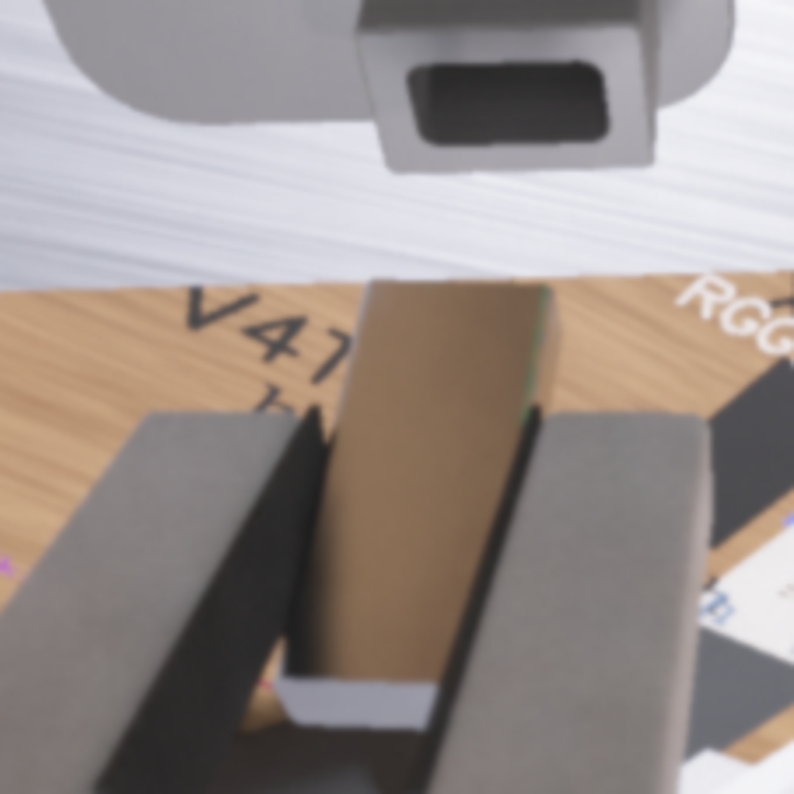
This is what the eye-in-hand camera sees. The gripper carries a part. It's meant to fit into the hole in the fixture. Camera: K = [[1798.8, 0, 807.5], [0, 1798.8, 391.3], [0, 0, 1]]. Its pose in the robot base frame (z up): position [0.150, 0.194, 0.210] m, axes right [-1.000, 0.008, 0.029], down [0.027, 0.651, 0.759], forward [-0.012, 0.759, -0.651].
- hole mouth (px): (509, 104)
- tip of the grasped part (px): (465, 309)
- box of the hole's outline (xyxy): [401, 59, 612, 147]
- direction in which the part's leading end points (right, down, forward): [0.04, -0.82, 0.57]

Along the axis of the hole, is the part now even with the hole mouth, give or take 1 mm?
no
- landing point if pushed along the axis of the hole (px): (490, 118)
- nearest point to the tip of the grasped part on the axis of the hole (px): (486, 295)
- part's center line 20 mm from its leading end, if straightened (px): (436, 529)

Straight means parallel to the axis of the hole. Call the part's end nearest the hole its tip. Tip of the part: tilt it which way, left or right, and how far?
3° to the left

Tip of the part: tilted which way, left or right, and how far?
3° to the right

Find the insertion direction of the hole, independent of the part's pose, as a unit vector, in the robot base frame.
[0.00, 0.00, -1.00]

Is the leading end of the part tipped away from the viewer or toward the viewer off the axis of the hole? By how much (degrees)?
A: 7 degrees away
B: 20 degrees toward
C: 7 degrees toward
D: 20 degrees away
C

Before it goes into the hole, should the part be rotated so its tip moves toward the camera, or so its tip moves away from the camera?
It should be rotated so its tip moves away from the camera.

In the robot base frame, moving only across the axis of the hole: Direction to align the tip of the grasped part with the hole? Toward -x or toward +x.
-x

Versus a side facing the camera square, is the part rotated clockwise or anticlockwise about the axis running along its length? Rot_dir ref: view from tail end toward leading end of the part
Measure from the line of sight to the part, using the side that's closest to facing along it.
anticlockwise

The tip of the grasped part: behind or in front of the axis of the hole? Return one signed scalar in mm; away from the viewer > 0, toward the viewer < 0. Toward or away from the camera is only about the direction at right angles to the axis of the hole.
+1.7

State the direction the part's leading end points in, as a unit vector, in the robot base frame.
[-0.07, -0.10, -0.99]
